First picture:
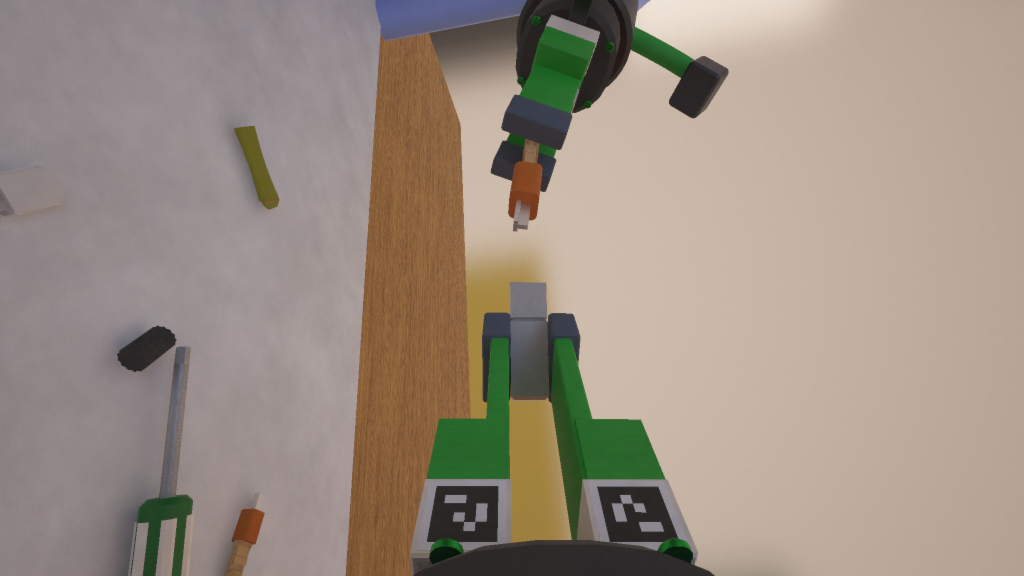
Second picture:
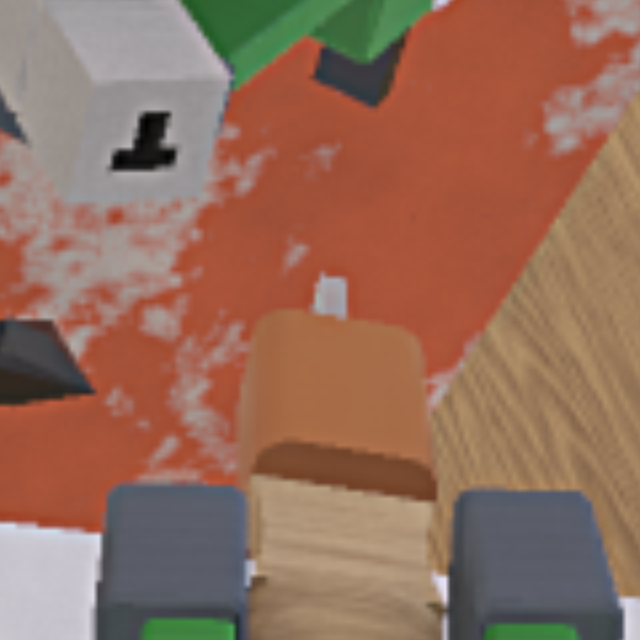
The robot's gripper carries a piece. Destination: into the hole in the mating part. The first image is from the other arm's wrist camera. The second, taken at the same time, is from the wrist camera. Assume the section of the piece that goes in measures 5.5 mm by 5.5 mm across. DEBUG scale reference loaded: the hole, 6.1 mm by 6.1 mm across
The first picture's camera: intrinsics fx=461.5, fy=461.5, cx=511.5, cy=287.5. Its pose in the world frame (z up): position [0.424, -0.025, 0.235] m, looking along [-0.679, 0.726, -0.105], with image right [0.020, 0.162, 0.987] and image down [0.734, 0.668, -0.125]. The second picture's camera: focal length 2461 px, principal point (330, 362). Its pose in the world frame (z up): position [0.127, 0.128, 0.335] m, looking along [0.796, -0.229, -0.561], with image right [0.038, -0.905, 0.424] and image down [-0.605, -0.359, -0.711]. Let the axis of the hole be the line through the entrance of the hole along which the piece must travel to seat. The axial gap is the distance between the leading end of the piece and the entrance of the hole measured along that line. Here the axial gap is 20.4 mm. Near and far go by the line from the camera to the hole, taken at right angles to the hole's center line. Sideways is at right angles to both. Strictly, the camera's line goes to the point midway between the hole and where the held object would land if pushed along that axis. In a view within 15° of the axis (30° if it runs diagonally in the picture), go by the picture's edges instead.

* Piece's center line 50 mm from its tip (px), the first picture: (531, 150)
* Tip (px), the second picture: (325, 304)
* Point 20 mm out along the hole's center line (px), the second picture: (239, 284)
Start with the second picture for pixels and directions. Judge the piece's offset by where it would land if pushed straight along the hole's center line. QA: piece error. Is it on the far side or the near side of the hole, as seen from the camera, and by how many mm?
Far side, 7.4 mm
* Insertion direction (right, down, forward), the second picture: [-0.42, -0.64, 0.65]
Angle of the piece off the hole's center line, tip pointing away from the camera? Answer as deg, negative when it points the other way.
22
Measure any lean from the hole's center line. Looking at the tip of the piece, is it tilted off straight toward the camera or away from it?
Away
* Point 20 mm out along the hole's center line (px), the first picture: (526, 236)
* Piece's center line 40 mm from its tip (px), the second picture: (341, 586)
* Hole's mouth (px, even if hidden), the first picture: (527, 286)
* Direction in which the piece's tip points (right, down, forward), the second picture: [-0.03, -0.51, 0.86]
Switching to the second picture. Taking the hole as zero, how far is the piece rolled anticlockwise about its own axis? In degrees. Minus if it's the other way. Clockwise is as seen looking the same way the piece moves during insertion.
1
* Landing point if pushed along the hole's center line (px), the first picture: (521, 280)
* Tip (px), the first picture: (520, 226)
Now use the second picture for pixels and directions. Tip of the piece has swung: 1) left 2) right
2
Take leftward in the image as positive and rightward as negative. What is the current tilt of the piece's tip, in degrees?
-15°
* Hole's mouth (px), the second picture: (148, 141)
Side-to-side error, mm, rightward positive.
5.1 mm
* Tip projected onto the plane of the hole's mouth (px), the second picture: (230, 161)
